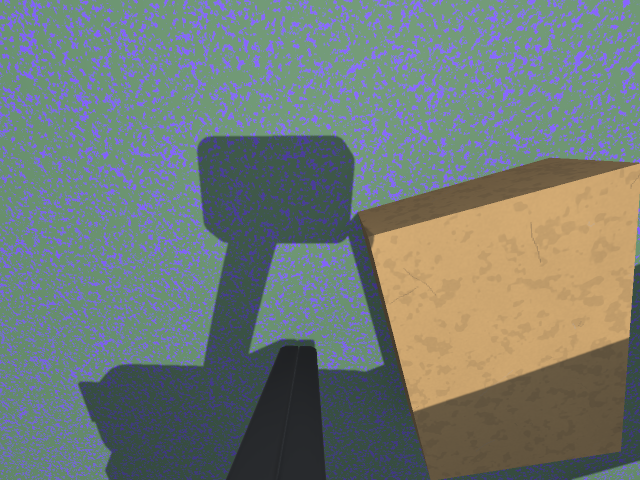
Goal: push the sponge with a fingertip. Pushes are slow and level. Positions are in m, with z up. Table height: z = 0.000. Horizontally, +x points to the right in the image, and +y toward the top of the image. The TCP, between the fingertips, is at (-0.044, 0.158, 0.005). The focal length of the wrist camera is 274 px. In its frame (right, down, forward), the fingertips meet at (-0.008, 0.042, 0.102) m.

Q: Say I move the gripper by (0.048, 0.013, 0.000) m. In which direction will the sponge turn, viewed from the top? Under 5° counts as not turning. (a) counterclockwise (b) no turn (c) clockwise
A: b

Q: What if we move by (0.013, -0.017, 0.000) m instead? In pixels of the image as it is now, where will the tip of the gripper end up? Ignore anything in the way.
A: (333, 386)
